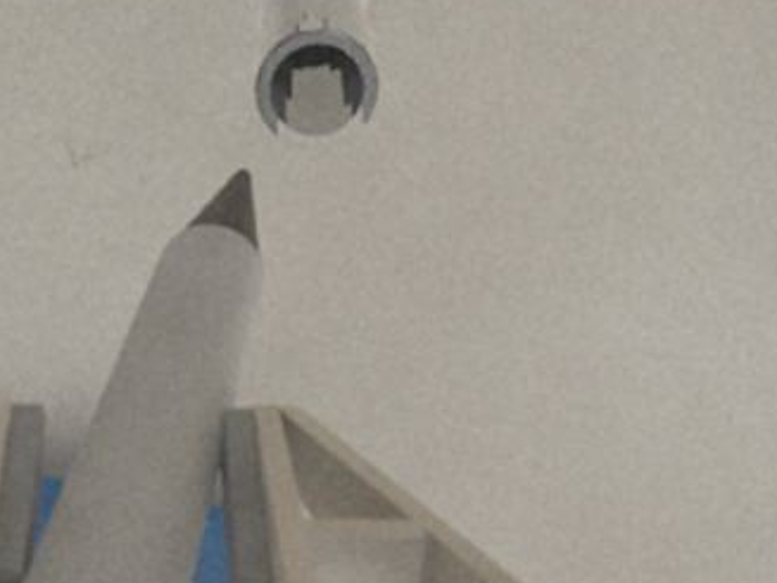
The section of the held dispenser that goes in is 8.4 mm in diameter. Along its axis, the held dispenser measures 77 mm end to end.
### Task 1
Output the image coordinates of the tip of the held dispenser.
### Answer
(242, 176)
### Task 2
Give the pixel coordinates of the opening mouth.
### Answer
(316, 90)
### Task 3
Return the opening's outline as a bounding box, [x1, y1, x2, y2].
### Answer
[269, 43, 364, 136]
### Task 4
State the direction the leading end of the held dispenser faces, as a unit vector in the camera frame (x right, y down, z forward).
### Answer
[0.18, -0.50, 0.85]
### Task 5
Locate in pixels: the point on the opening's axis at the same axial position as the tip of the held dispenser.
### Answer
(316, 94)
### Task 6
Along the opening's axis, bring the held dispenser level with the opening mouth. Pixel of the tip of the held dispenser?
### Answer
(243, 172)
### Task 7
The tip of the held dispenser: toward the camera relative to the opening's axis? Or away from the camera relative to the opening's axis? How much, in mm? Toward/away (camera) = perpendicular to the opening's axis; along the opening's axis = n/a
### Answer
away, 8 mm
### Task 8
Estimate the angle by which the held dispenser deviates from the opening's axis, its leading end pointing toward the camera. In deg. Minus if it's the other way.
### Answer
-1
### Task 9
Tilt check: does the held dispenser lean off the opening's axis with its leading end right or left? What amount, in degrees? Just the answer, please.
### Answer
right, 5°
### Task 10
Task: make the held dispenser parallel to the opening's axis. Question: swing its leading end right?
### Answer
no
